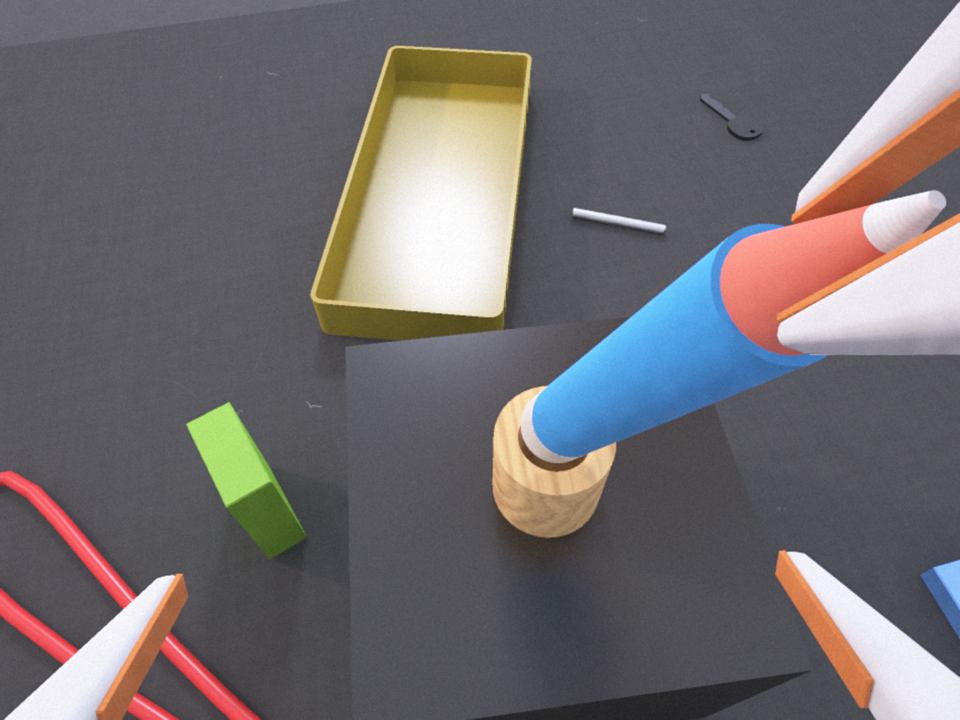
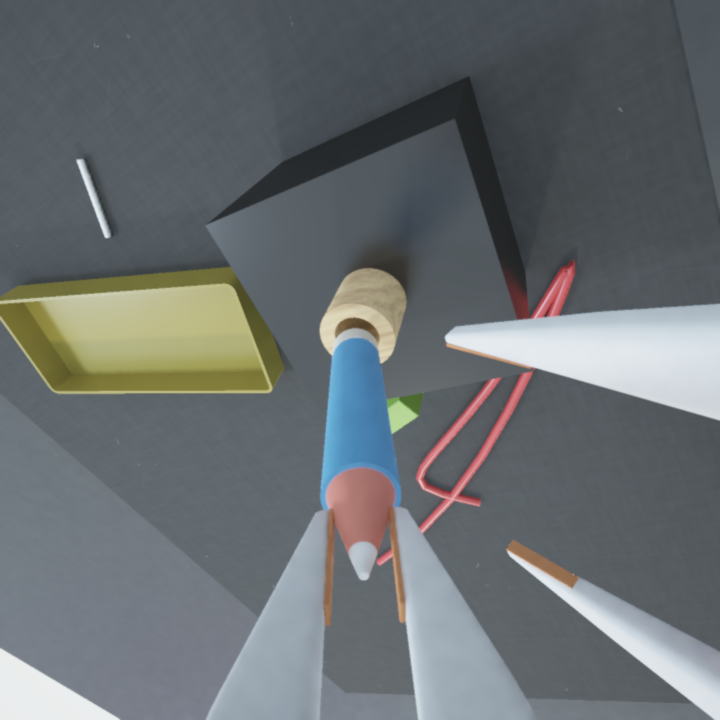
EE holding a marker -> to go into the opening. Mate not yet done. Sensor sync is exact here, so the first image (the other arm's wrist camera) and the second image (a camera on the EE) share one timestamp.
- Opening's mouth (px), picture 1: (554, 437)
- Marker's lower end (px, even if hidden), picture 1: (554, 427)
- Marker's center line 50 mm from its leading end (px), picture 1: (630, 382)
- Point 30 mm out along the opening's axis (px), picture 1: (565, 378)
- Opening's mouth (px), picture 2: (357, 337)
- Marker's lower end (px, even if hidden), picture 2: (355, 349)
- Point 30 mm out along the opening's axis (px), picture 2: (339, 380)
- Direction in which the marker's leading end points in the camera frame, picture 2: [-0.02, -0.37, 0.93]
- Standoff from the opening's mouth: 8.3 mm
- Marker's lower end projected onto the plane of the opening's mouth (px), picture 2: (360, 338)
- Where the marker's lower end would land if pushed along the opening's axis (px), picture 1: (552, 441)
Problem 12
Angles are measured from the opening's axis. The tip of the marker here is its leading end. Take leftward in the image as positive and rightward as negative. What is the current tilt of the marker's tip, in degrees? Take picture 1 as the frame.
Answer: 15°
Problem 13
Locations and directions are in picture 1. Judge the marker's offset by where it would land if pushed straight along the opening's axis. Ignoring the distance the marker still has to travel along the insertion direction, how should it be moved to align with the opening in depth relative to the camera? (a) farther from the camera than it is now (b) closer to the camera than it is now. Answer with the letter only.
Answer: a
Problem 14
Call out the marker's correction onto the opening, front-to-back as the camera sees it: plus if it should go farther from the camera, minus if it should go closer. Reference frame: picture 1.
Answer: +1.3 mm
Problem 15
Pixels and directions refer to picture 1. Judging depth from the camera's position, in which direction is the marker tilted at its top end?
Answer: Toward the camera's position
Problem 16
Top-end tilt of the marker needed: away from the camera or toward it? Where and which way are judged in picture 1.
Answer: The top end needs tilting 15° away from the camera.
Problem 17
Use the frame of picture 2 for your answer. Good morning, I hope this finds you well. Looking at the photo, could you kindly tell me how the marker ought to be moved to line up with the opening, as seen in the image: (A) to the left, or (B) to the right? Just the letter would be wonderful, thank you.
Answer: A
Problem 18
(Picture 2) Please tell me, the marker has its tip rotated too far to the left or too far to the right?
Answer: Too far to the left.
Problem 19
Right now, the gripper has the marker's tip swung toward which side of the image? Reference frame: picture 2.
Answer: Left
